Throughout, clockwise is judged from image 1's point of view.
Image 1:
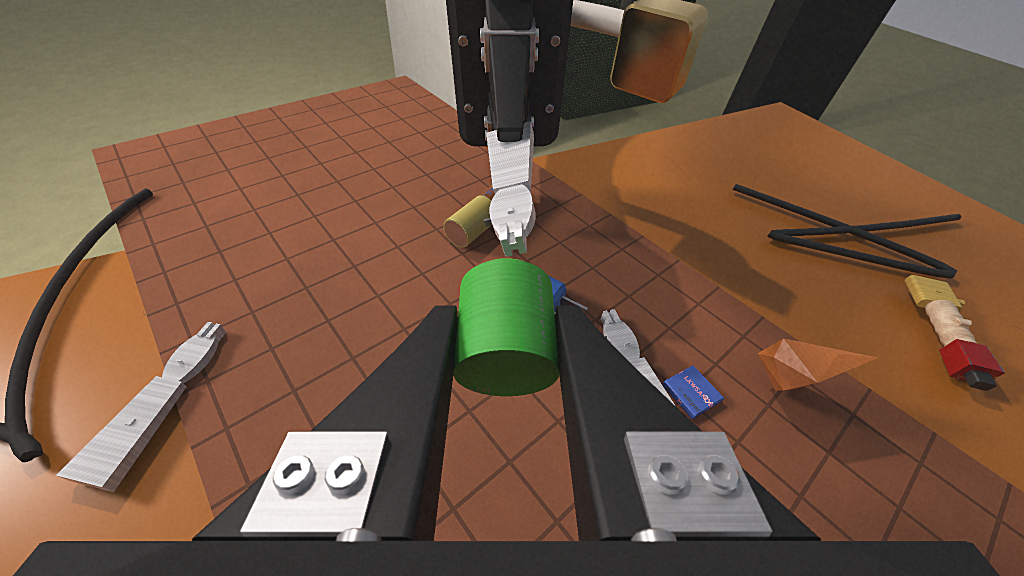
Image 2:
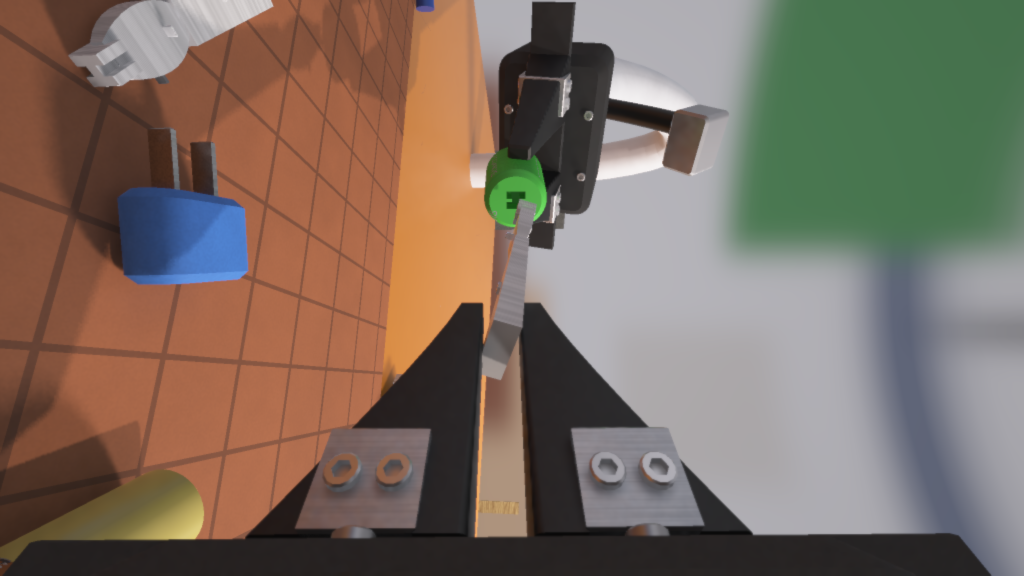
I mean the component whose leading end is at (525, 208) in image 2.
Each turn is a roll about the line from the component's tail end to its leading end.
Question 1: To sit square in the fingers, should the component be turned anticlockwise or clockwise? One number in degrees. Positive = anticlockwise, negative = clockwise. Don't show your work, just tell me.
-15
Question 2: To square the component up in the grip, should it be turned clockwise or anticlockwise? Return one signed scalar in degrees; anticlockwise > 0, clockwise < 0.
-15
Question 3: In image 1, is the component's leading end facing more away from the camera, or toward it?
toward
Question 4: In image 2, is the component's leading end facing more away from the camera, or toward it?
away
